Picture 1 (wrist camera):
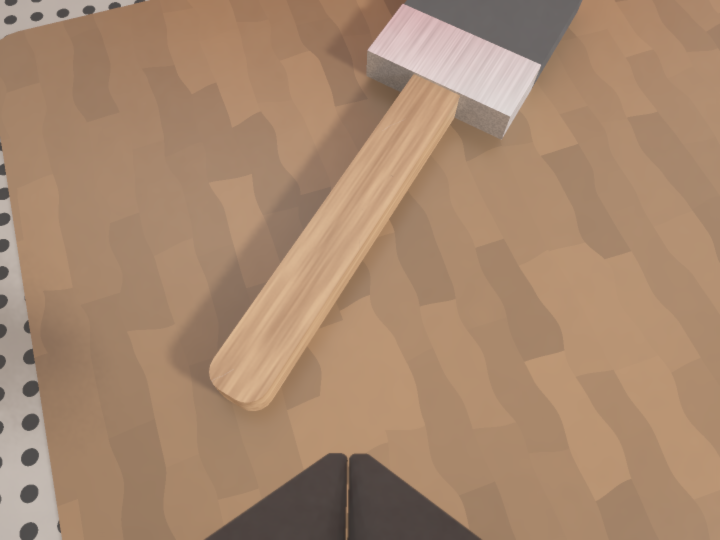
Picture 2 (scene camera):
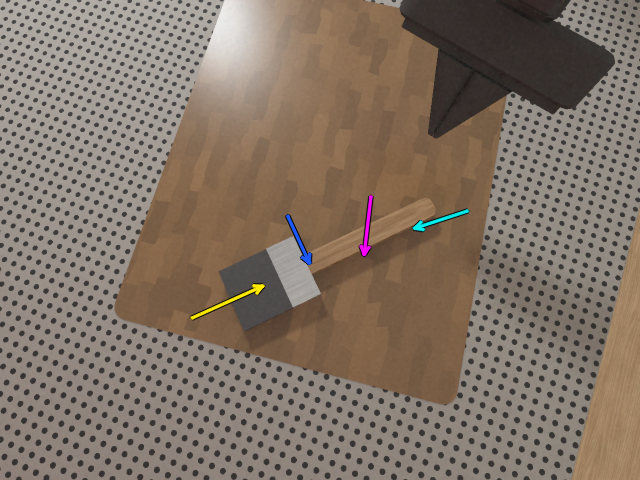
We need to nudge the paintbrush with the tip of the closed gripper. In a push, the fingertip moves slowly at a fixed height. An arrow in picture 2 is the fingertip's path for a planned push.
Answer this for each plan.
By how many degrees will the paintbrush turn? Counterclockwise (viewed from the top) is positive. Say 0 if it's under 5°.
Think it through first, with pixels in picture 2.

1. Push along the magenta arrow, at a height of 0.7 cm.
Center of mass: (309, 264)
Path: (370, 196) to (364, 254)
Looking along the push, its line passes 4.6 cm left of the center of mass.
Pushing on the left turns it clockwise.
Answer: -16
